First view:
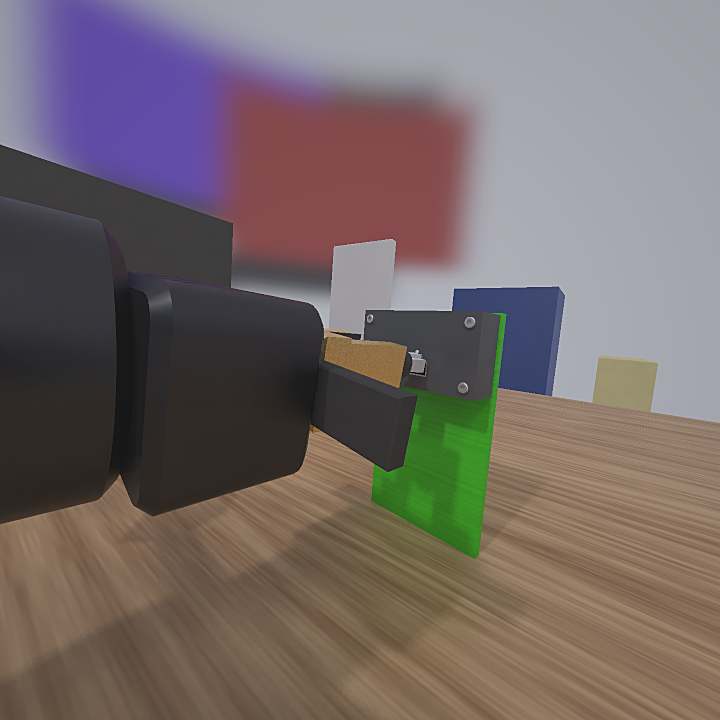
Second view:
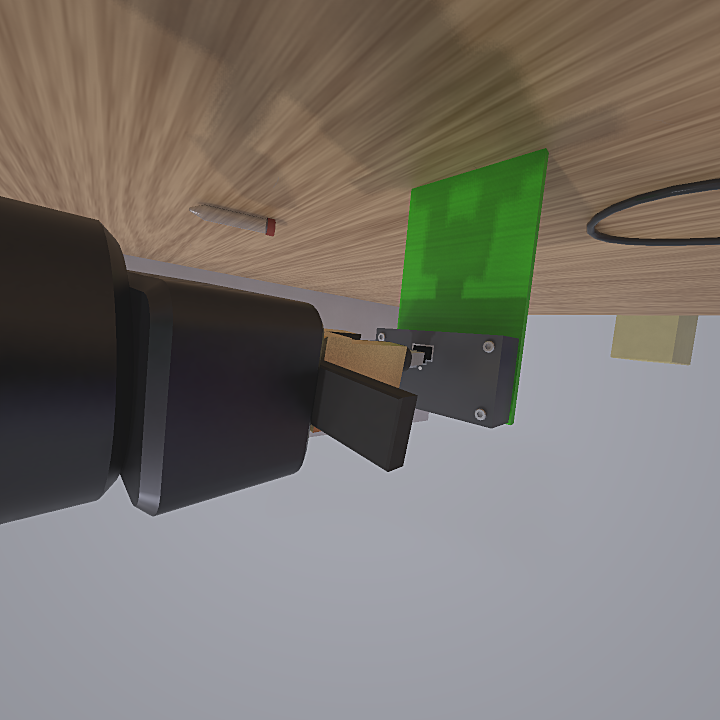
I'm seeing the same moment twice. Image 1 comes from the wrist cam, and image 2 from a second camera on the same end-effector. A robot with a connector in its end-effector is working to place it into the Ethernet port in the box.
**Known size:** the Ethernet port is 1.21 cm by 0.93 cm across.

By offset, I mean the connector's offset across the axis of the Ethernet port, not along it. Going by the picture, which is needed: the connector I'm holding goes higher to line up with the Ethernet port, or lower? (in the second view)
higher
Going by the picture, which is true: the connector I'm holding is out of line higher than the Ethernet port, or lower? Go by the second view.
lower
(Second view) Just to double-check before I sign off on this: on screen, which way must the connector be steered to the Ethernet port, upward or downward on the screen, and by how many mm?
Upward, 2.3 mm
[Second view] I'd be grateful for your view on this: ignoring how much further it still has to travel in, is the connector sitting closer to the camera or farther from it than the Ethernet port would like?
farther
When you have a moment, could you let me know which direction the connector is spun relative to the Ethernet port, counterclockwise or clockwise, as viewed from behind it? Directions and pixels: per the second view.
Clockwise
